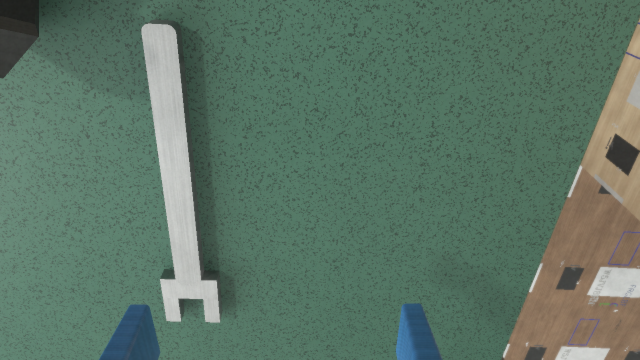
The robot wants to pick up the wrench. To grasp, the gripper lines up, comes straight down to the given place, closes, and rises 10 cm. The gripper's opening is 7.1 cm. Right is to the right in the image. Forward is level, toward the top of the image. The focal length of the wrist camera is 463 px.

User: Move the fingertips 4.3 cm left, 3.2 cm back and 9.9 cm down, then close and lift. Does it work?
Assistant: No

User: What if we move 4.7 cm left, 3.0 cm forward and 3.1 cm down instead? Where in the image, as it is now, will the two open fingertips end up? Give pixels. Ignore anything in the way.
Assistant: [17, 188] and [243, 188]

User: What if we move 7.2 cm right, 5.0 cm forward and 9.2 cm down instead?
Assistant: [375, 68] and [546, 69]

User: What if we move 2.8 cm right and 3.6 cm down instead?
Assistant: [263, 251] and [459, 251]

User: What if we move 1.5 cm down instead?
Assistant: [169, 293] and [391, 293]

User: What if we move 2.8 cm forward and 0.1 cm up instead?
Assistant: [135, 256] and [408, 255]

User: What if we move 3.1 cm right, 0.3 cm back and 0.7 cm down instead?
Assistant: [266, 318] and [496, 317]

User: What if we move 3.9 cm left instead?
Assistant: [19, 331] and [264, 330]

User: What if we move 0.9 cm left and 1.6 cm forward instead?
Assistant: [111, 289] and [371, 288]
